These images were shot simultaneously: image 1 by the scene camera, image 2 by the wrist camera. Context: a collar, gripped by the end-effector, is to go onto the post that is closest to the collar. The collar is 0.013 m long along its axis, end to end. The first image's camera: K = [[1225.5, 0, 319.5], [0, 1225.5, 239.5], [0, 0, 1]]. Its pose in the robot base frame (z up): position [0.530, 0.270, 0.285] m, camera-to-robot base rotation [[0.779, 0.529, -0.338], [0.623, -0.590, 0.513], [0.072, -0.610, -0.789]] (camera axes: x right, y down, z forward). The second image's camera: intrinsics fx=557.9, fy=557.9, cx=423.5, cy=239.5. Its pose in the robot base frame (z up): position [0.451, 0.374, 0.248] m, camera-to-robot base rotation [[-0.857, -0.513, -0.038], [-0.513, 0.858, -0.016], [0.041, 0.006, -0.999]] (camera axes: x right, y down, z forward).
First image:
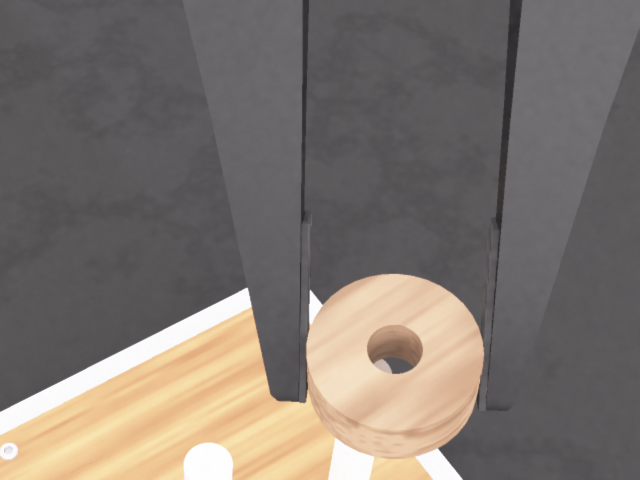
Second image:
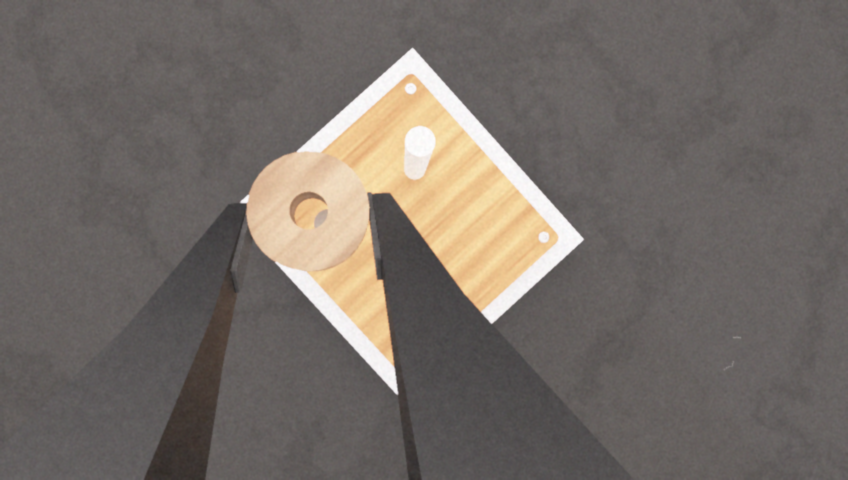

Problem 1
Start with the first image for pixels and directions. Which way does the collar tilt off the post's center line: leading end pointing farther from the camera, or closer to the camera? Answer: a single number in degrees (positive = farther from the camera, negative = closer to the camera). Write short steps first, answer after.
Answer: If it were straight, the collar would be seen about 32° from end-on
It's seen about 27° from end-on
Its back end leans 32 - 27 = 5° closer to the camera, so its leading end points farther from the camera
So: 5
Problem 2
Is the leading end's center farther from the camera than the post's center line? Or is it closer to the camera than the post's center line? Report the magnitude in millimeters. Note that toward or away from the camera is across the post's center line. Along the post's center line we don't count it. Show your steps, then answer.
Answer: Leading end at [392, 380], post at [369, 374]
Gap along the axis ≈ 2.2 mm
Pushed straight on, it lands at [390, 387]
Its miss has a component of 8.0 px closer to the camera
Scale that way ≈ 4.46 px/mm
Offset = 8.0 / 4.46 = 1.8 mm
So: Closer, 1.8 mm
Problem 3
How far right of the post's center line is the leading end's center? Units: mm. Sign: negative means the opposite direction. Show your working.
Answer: Leading end at [392, 380], post at [369, 374]
Gap along the axis ≈ 2.2 mm
Pushed straight on, it lands at [390, 387]
Its miss has a component of 23.7 px right
Scale that way ≈ 5.24 px/mm
Offset = 23.7 / 5.24 = 4.5 mm
So: 4.5
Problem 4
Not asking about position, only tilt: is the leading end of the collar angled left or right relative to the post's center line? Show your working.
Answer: Leading end at [392, 380]
10 mm back along its center line: [394, 355]
If it were straight, that would be at [398, 352]
The difference has a component of 3.8 px left
At about 5.49 px/mm, that's 3.8 / 5.49 = 0.7 mm
Its back end leans asin(0.7 / 10) = 4° that way, so its leading end points right
So: Right
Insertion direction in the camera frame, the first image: [-0.07, 0.61, 0.79]
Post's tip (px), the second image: [328, 223]
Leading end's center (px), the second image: [312, 216]
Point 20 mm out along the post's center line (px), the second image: [318, 221]
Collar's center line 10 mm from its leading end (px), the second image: [309, 211]
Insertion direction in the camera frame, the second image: [-0.04, -0.01, 1.00]
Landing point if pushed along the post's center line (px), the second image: [313, 216]
